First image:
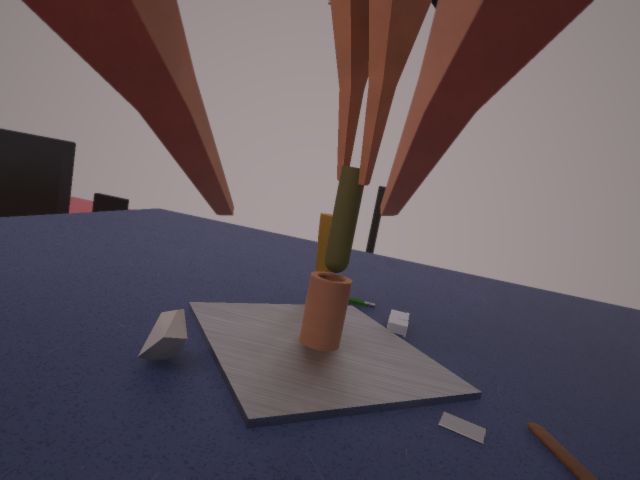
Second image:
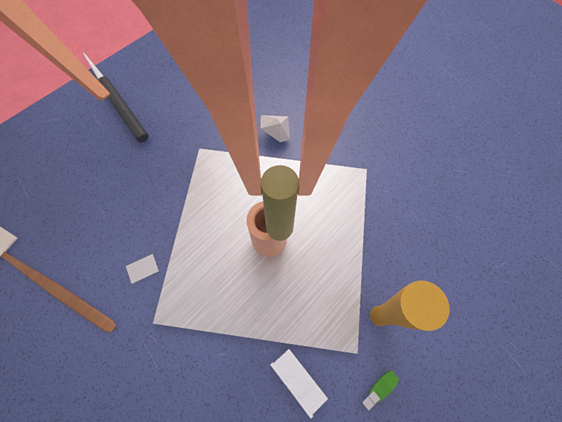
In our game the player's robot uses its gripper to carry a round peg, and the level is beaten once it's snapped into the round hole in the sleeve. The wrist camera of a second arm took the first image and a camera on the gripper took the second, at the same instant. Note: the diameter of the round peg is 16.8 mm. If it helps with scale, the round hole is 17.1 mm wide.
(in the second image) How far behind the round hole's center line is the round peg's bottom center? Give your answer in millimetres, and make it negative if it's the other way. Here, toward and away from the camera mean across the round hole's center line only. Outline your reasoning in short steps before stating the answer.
The second image: bottom at [279, 231], round hole at [267, 219]
The first image: bottom at [334, 272], round hole at [331, 277]
Let g be the gap along the axis, d the offset away from the second image's camera, and s the offset to the right in the second image
s ≈ 7.6 mm
In the second image it looks -8.1 mm out along the axis: 0.34 g + 0.94 d - 0.05 s = -8.1
In the first image it looks 3.7 mm out along the axis: 0.97 g - 0.15 d + 0.16 s = 3.7
Solving: g = 1.2 mm, d = -8.7 mm
Answer: -8.7
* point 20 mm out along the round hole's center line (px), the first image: [337, 247]
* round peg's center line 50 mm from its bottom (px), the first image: [348, 199]
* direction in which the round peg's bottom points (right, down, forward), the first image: [-0.18, 0.97, 0.13]
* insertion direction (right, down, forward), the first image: [-0.18, 0.97, 0.13]
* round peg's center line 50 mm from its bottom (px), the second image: [279, 200]
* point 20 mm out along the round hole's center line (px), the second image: [266, 208]
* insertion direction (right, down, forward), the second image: [-0.01, 0.36, 0.93]
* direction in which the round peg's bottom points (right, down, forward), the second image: [-0.01, 0.36, 0.93]
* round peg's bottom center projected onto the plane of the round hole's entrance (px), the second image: [279, 231]
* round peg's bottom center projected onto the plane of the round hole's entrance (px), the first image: [334, 273]
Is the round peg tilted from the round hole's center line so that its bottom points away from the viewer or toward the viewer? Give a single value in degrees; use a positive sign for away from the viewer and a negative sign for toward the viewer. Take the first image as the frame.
0
